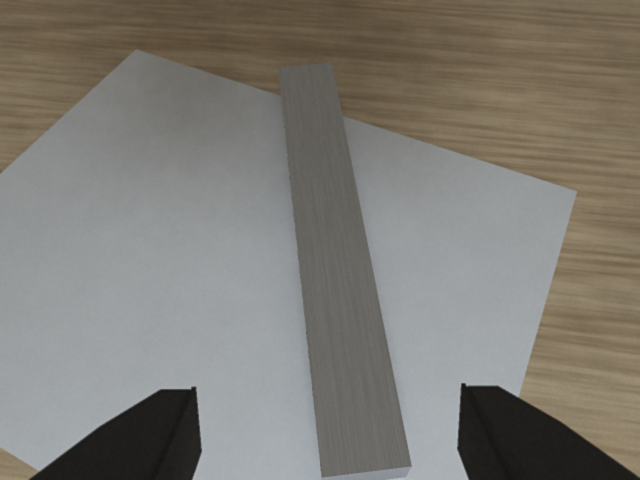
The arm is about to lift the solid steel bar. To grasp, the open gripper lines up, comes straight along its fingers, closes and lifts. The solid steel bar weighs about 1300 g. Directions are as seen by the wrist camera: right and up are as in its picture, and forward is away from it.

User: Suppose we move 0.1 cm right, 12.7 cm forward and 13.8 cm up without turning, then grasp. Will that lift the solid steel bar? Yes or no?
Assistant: No
